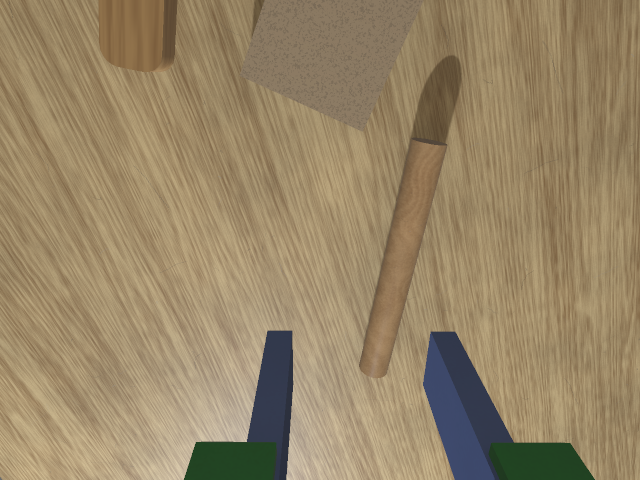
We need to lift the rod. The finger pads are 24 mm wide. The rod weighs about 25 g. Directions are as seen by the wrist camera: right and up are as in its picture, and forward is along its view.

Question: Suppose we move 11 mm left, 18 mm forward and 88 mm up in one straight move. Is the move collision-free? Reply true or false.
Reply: true

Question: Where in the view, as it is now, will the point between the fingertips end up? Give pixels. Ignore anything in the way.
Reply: [328, 128]

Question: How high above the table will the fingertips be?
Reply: 54 mm

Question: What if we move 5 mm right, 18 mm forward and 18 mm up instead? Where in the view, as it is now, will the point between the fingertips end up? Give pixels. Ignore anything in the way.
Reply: [368, 300]
